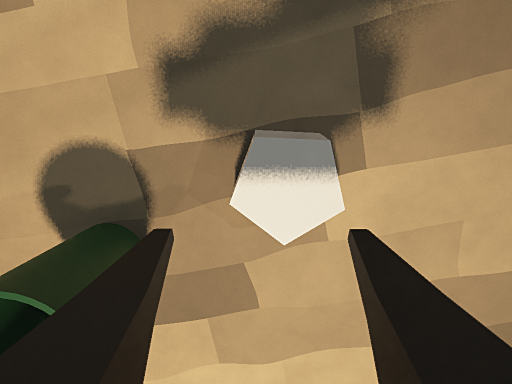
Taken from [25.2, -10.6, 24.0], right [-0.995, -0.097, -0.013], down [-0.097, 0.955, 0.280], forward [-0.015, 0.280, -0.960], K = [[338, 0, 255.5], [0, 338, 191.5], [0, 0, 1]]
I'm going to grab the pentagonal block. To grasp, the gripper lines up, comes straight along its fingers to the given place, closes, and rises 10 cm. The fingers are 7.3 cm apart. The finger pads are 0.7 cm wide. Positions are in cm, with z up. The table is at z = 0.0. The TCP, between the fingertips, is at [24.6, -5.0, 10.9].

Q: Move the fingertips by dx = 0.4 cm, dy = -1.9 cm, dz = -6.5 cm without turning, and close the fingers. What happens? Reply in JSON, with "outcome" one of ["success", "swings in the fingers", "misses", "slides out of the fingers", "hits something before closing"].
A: {"outcome": "misses"}

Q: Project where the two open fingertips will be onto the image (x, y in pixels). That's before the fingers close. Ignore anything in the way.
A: [194, 157] and [319, 157]
